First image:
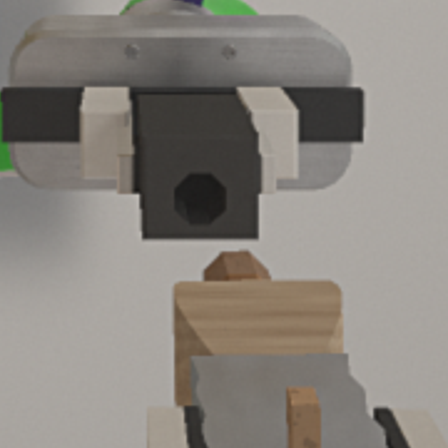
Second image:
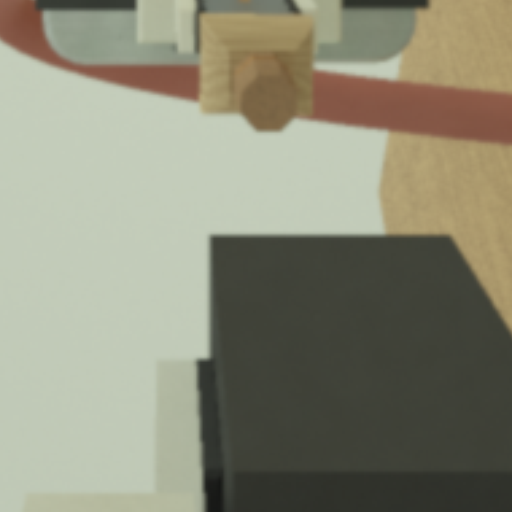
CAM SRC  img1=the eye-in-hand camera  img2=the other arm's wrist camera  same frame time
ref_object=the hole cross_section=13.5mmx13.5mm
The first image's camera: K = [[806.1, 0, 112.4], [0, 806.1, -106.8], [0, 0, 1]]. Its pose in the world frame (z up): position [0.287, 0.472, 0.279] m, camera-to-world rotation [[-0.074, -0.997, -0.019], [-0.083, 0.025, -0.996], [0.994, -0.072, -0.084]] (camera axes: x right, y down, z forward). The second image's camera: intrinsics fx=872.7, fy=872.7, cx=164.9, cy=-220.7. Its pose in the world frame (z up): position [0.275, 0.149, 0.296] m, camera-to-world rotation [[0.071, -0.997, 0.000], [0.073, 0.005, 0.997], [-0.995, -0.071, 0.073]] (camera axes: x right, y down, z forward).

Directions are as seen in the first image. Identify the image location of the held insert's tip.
(235, 281)
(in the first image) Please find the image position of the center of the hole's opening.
(199, 198)
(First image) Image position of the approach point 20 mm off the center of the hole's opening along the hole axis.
(208, 232)
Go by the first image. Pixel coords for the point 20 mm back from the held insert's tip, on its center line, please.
(253, 344)
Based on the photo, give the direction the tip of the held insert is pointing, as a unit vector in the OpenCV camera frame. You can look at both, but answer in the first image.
[0.01, -0.02, 1.00]
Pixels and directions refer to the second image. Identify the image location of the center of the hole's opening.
(330, 357)
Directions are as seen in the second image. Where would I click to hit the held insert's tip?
(269, 103)
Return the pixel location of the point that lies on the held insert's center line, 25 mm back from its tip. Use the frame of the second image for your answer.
(256, 62)
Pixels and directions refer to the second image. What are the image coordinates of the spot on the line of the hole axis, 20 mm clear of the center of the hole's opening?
(305, 270)
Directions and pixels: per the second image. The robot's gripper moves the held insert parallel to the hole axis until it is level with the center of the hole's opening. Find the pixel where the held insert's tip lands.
(326, 282)
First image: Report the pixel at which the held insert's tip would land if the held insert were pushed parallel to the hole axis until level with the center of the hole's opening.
(201, 161)
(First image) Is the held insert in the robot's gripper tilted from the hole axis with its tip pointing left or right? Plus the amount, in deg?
0.0°
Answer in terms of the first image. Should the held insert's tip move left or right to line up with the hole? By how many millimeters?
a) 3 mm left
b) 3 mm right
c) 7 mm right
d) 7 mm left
a
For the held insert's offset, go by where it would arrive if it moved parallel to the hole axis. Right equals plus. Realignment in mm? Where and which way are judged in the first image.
-3 mm
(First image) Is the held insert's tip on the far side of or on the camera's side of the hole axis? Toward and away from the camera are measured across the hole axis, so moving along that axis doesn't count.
camera's side
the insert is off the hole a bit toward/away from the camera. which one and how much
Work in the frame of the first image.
toward, 9 mm
